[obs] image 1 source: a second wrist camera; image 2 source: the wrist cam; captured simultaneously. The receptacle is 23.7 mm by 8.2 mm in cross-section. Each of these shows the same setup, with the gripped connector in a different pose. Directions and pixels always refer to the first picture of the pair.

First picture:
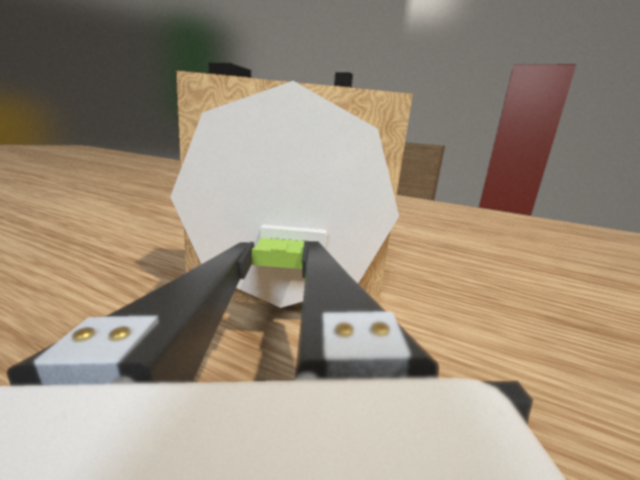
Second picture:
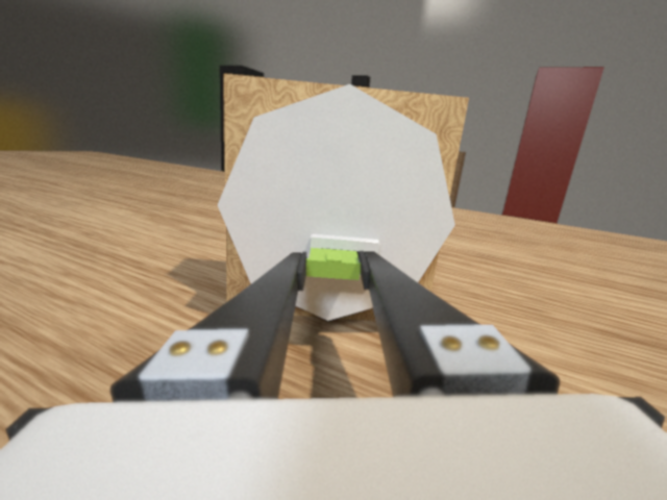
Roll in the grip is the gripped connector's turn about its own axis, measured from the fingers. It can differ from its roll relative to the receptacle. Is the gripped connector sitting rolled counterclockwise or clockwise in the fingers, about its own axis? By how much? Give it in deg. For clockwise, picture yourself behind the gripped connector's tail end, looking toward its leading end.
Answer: clockwise, 6 degrees

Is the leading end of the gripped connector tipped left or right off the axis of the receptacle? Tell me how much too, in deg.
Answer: 0 degrees

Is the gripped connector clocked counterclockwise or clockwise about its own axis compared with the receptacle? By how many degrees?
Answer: 0 degrees
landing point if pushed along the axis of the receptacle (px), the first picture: (282, 245)
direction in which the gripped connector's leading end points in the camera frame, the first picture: [-0.01, -0.31, 0.95]

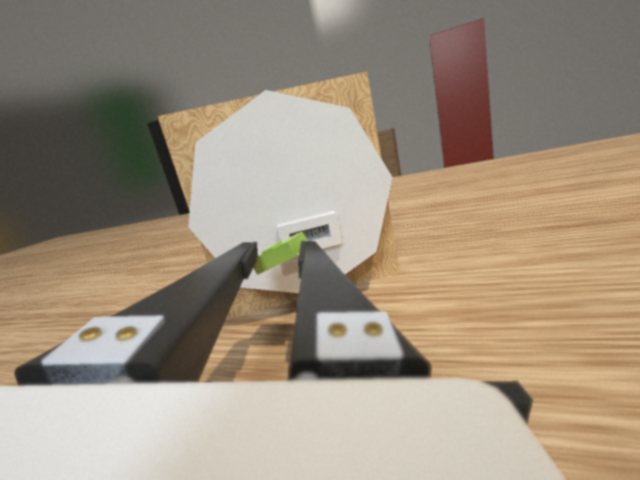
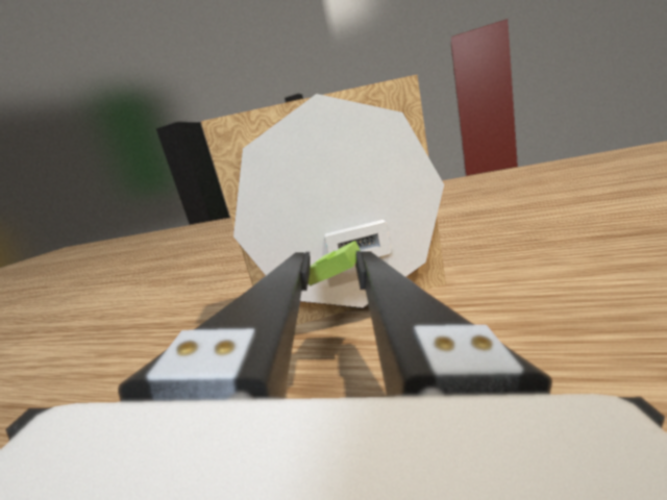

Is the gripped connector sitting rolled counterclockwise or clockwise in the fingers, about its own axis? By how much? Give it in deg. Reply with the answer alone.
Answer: counterclockwise, 30 degrees

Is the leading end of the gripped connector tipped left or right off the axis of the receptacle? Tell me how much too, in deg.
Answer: right, 28 degrees

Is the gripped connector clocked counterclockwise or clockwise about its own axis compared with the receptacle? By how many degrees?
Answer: counterclockwise, 18 degrees

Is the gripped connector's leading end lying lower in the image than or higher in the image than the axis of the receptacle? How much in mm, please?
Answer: lower, 1.9 mm
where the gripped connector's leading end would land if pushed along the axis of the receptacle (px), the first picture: (287, 239)
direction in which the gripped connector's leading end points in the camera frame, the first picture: [0.34, -0.29, 0.90]

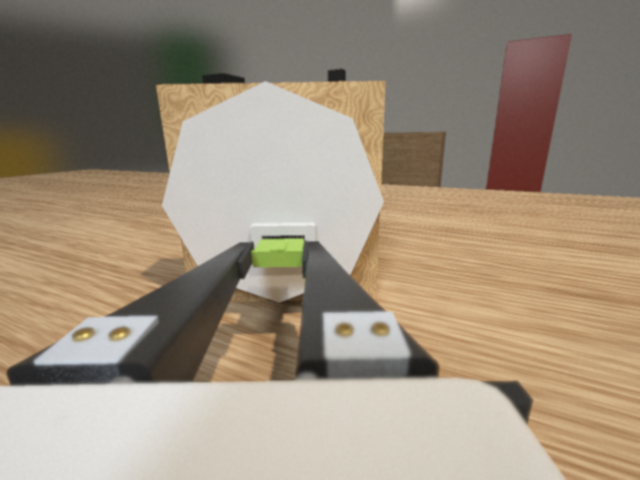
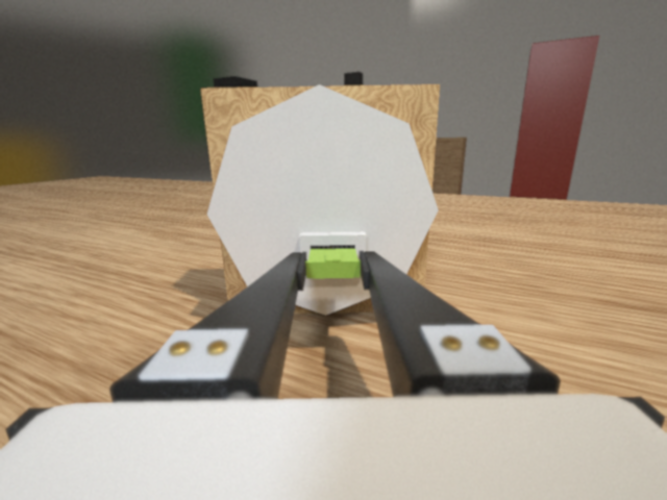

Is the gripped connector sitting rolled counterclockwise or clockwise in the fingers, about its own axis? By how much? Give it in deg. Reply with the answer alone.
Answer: 0 degrees

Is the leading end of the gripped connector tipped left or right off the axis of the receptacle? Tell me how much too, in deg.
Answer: 0 degrees

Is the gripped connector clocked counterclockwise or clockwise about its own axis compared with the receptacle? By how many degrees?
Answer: 0 degrees

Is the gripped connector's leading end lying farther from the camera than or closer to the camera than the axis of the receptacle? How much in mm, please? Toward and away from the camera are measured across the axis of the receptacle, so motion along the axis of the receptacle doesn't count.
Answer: 0.0 mm
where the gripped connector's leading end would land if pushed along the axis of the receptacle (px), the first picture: (283, 242)
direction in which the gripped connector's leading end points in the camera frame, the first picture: [-0.01, -0.31, 0.95]

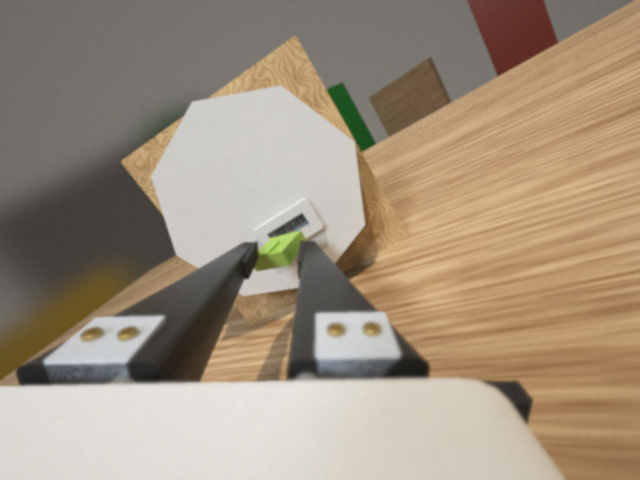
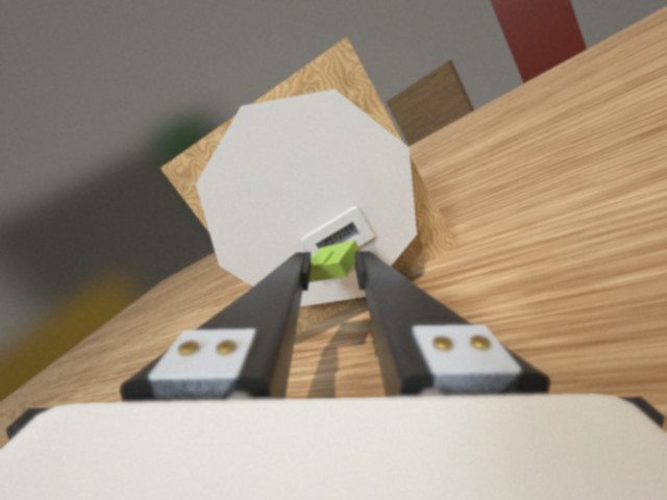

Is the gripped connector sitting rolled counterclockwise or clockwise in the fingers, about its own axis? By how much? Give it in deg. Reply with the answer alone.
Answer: counterclockwise, 31 degrees

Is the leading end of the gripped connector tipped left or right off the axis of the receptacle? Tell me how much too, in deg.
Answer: right, 20 degrees

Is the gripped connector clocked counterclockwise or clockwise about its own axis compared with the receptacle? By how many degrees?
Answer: clockwise, 5 degrees

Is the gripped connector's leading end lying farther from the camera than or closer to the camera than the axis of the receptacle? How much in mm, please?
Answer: farther, 1.9 mm
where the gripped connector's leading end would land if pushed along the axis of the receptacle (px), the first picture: (290, 233)
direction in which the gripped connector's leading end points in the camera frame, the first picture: [0.45, -0.55, 0.70]
